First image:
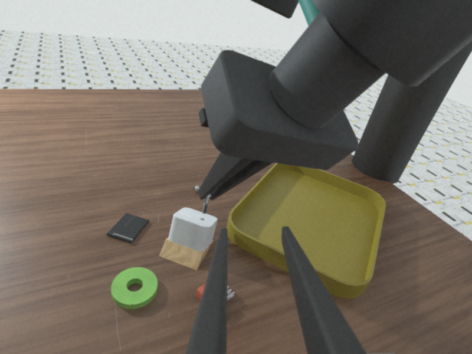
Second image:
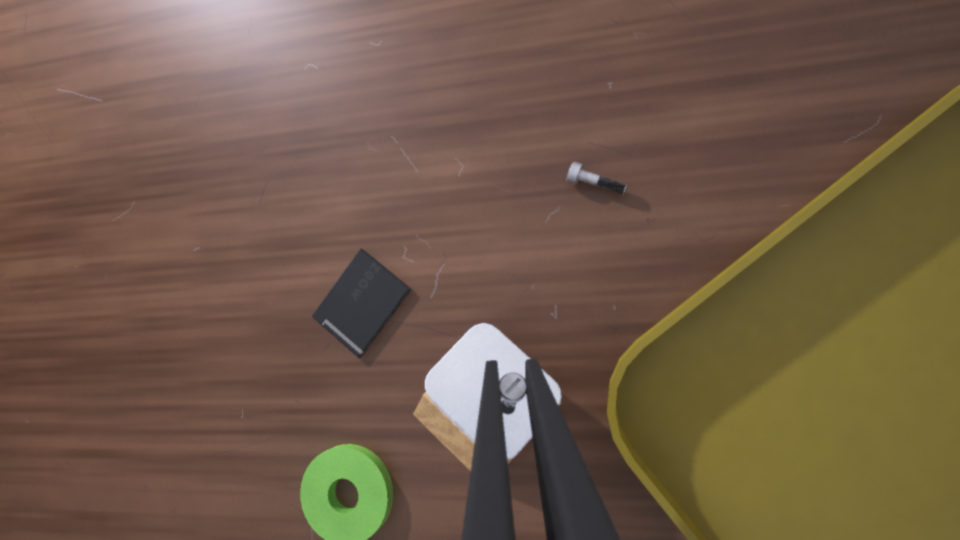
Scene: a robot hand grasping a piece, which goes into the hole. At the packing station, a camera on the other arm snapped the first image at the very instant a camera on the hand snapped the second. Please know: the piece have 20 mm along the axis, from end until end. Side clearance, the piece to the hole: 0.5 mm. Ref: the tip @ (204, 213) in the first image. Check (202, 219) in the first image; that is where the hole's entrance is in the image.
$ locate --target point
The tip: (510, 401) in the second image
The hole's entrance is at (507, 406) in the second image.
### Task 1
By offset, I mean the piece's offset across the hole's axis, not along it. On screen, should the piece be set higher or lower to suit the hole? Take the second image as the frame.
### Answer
lower

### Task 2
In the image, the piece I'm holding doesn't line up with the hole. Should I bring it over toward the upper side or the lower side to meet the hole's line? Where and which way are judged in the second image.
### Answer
lower

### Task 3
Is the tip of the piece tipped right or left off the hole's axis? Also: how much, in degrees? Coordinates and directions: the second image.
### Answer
0°

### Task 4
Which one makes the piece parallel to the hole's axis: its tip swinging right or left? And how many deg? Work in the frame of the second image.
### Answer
0°

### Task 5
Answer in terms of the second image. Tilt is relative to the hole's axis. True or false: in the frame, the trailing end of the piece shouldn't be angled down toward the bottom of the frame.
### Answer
False

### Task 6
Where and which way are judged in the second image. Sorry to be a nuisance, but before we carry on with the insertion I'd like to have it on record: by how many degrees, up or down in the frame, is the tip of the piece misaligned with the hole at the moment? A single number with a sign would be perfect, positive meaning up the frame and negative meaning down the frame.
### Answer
-4°
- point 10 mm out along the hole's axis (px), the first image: (205, 209)
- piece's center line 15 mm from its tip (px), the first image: (207, 197)
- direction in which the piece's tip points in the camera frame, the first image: [-0.21, 0.96, 0.18]
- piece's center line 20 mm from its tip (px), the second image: (512, 386)
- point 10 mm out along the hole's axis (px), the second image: (509, 402)
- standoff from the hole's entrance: 5.8 mm
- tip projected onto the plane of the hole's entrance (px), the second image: (509, 403)
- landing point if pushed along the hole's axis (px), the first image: (202, 218)

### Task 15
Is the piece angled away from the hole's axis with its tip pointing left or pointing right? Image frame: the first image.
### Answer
right

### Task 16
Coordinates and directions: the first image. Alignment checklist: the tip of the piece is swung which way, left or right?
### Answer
right

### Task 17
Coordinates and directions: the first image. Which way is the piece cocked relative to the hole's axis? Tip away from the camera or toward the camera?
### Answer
toward
